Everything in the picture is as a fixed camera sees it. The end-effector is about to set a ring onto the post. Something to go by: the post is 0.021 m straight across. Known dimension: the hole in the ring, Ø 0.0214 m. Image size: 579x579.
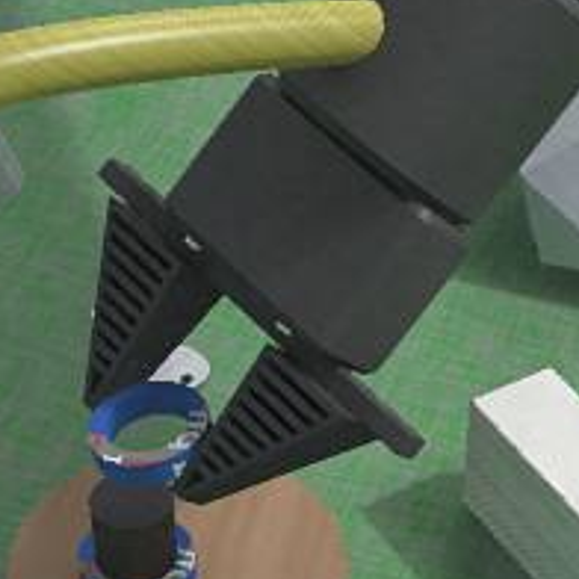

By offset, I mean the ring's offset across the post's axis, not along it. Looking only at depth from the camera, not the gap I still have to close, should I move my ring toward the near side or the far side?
Toward the near side.

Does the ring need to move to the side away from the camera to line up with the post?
No

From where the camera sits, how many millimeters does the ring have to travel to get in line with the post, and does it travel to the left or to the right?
6.7 mm, to the left

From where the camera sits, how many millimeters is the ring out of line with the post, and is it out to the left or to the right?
6.7 mm, to the right

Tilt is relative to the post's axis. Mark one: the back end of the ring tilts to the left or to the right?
left

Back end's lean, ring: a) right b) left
b
